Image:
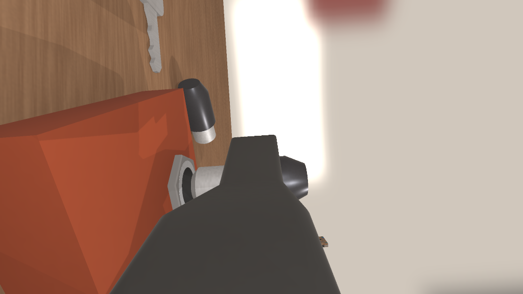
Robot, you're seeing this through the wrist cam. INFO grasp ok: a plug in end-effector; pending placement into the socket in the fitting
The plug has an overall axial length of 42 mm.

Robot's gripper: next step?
It's lined up and straight, so slide it straight in.
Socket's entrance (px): (188, 186)
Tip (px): (195, 186)
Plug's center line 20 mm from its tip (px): (247, 182)
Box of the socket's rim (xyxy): [181, 167, 194, 206]
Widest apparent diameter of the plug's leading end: 27 px
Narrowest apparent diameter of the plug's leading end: 8 px
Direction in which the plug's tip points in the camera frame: [-1.00, 0.07, 0.01]
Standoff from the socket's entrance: 2.4 mm
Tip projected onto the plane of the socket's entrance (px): (188, 186)
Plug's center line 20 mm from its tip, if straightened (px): (247, 182)
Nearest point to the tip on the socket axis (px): (195, 186)
